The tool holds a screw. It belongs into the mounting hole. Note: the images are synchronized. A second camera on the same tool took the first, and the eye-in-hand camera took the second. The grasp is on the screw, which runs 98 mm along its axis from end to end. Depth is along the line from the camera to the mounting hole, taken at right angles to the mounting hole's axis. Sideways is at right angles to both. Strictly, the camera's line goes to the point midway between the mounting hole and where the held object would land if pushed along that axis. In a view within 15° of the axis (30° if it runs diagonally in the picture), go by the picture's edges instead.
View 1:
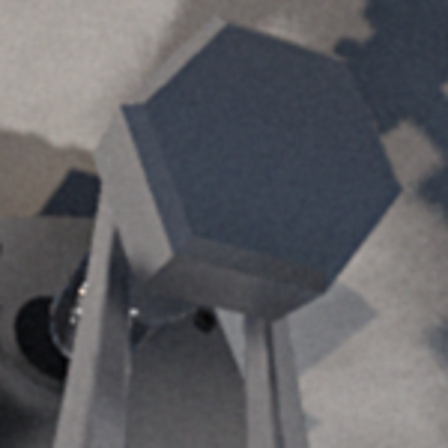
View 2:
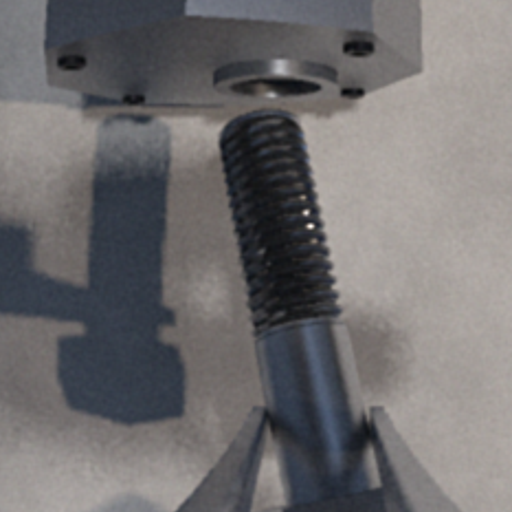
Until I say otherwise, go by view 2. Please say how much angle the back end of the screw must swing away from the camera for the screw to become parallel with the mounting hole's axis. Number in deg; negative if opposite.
22
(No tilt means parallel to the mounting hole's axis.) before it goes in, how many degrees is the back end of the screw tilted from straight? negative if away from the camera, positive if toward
+22°
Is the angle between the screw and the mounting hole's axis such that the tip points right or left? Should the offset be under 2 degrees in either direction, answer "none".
left
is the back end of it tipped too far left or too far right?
right
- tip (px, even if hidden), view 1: (94, 322)
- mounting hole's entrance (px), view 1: (59, 337)
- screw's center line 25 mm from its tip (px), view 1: (122, 294)
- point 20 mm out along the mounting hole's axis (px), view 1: (100, 290)
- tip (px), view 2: (259, 130)
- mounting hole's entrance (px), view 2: (275, 88)
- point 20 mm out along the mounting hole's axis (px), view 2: (275, 173)
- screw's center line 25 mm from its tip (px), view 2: (279, 230)
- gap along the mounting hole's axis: 10.1 mm
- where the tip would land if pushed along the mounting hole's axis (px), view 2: (259, 87)
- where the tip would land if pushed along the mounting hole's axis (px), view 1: (73, 344)
